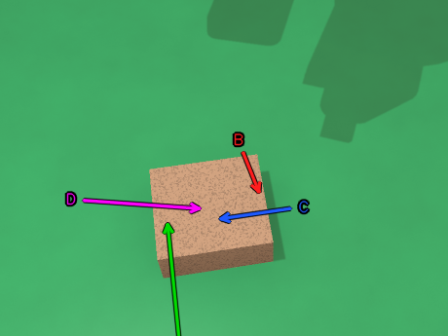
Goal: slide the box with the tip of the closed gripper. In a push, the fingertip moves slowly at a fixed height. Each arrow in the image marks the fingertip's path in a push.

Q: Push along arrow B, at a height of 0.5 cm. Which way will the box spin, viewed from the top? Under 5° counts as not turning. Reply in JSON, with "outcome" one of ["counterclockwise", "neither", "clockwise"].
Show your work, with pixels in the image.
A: The push goes from [243, 152] to [258, 191].
In the image, it goes mostly down.
The center of mass is at [211, 215]. Projected to the push's height, it's at [212, 221].
The push's line passes right of the center of mass.
Pushing down, right of the center of mass, turns it clockwise.
Answer: {"outcome": "clockwise"}
